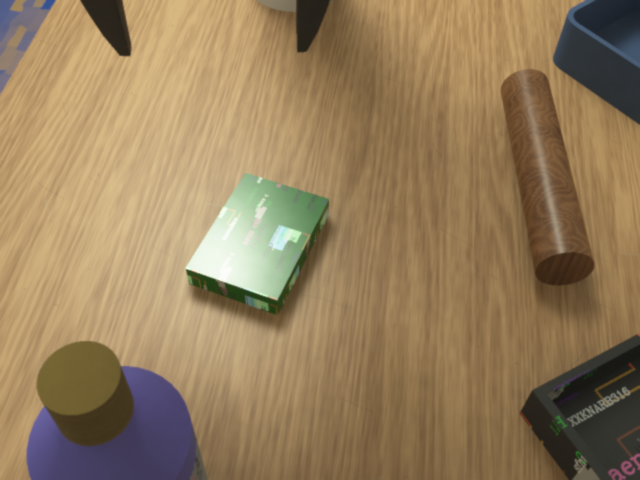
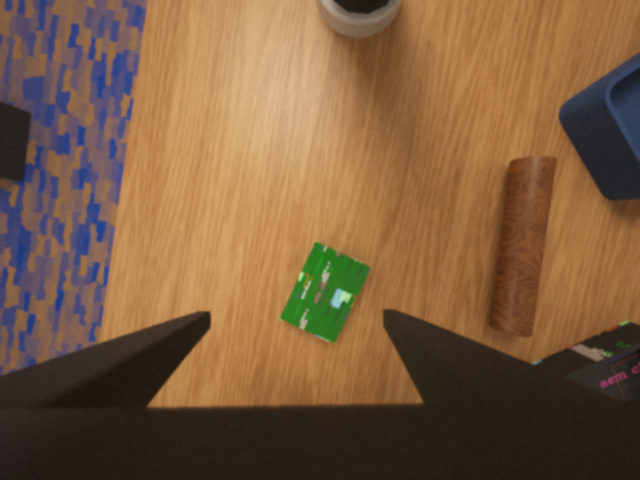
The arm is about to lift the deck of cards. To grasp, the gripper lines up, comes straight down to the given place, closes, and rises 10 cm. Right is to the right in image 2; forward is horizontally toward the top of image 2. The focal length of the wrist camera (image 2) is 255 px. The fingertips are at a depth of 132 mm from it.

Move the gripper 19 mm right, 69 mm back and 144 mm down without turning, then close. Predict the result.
It slips out as the fingers close.

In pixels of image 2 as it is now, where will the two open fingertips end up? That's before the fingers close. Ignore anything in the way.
(284, 331) and (365, 330)
